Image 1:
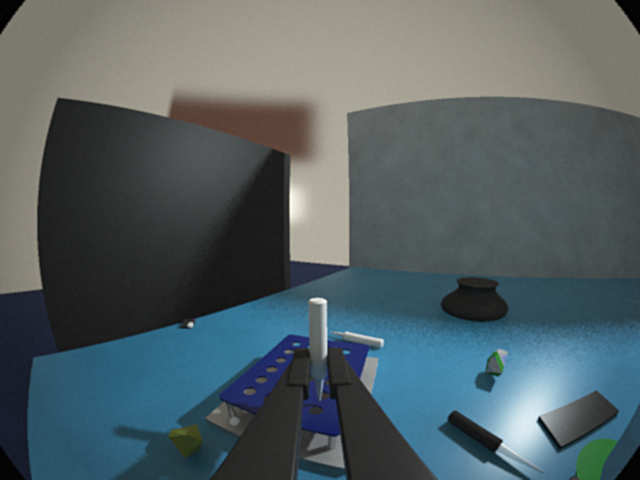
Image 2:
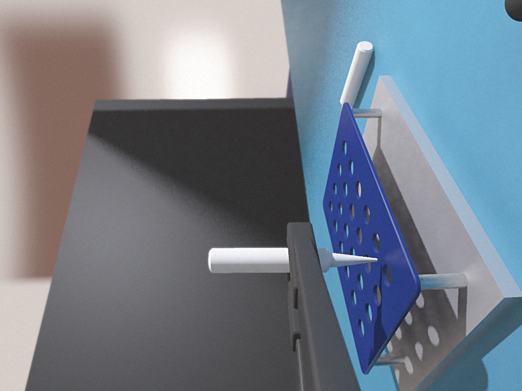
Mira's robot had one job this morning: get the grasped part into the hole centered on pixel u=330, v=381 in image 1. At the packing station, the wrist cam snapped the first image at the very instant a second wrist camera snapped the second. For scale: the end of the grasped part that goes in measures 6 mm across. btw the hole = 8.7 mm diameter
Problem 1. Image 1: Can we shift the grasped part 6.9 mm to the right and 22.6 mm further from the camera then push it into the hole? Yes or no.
No. Tilt the grasped part's back end 4° nearer to the camera, pivoting on its tip. Then make that move, and slide it straight in.
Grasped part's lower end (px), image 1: (319, 400)
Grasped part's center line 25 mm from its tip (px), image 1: (318, 367)
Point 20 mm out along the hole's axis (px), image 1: (331, 358)
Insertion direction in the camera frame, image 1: [0.00, 1.00, 0.06]
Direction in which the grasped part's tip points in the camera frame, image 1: [0.02, 1.00, -0.02]
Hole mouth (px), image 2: (366, 214)
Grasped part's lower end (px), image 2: (377, 260)
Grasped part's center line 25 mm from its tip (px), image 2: (313, 260)
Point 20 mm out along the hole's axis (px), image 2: (321, 215)
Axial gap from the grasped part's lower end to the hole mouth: 1.8 mm
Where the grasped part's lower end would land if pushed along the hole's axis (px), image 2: (381, 259)
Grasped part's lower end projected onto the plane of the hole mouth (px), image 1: (319, 402)
